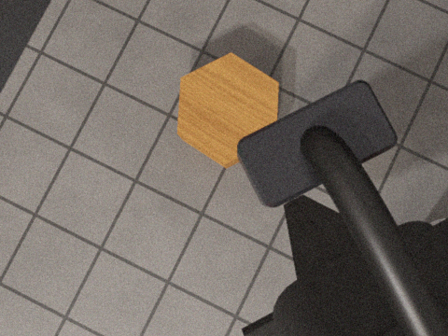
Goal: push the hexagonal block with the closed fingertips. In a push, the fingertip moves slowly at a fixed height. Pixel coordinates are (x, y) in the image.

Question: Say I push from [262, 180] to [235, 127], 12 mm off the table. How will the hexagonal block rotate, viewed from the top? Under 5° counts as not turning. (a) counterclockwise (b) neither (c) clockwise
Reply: b
